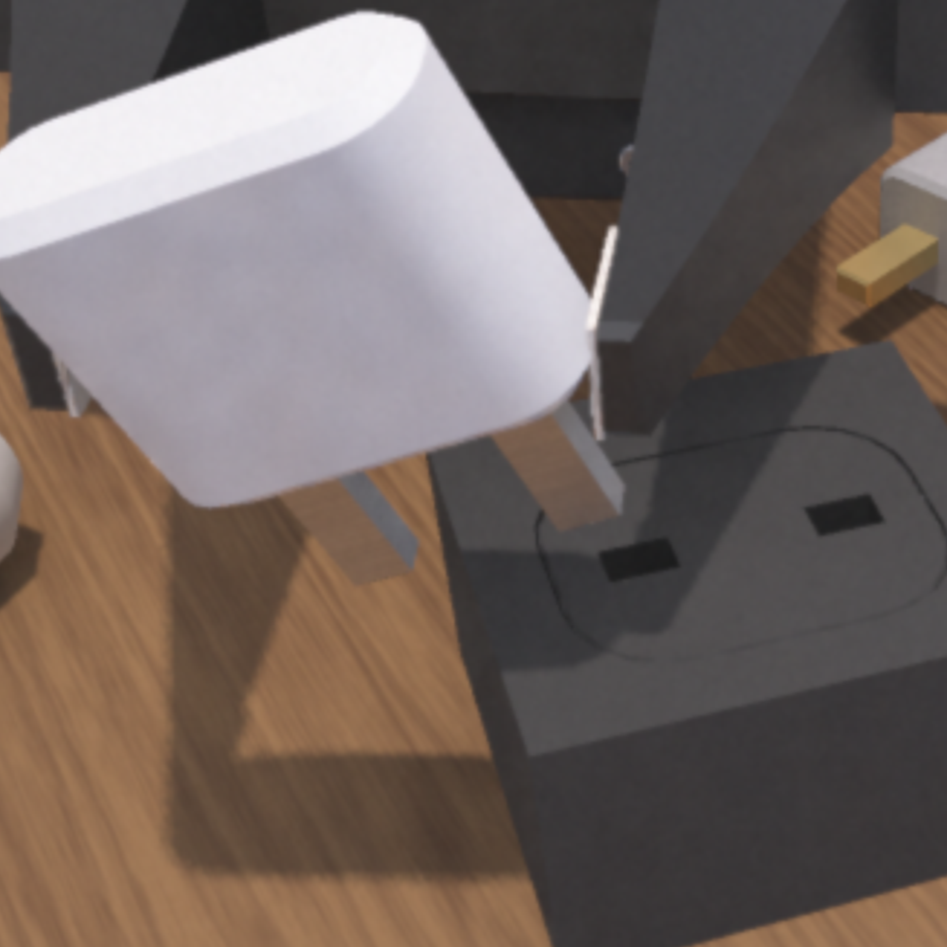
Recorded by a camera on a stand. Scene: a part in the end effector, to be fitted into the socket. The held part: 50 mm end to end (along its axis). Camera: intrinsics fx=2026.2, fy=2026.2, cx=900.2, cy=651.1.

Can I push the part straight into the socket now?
No. Tilt the part's tail end 22 degrees to the right and 3 degrees away from the viewer, pivoting on its tip. Roll it 22 degrees anticlockwise, as seen from its tail end. Move the part 24.6 mm to the right and 7.8 mm away from the viewer. Then guide it straight in.

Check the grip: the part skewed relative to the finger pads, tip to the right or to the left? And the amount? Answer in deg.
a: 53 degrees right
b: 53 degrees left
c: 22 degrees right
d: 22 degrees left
c

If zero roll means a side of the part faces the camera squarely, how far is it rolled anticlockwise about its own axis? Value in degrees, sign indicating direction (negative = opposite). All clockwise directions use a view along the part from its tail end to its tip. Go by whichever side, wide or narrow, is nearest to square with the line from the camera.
-33
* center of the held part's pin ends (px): (490, 539)
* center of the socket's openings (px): (743, 536)
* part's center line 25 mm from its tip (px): (348, 351)
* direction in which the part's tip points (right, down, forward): [0.35, 0.61, 0.71]
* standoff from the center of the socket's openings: 8.8 mm
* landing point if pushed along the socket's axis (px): (501, 608)
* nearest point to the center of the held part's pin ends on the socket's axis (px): (740, 469)
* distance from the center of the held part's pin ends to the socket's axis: 25.8 mm
